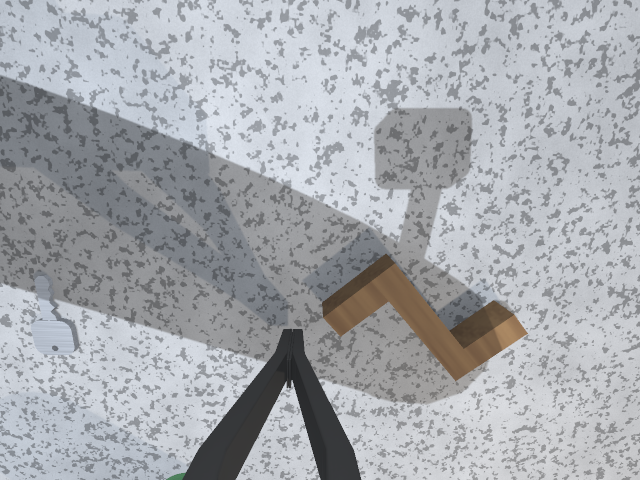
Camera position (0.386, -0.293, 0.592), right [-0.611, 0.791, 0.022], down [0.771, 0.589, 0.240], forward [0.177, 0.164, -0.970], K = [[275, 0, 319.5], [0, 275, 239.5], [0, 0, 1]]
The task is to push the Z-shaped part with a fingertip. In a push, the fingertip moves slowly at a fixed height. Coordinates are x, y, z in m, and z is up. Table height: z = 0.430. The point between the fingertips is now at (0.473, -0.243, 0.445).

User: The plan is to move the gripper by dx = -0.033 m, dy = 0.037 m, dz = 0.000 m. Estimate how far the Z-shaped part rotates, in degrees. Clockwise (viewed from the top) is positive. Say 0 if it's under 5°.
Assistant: 0

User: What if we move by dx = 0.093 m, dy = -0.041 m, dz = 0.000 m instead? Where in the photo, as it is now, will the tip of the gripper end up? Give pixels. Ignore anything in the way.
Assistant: (155, 410)

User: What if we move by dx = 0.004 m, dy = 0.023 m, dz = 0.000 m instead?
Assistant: (318, 365)

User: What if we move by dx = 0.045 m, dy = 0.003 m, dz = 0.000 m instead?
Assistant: (254, 394)
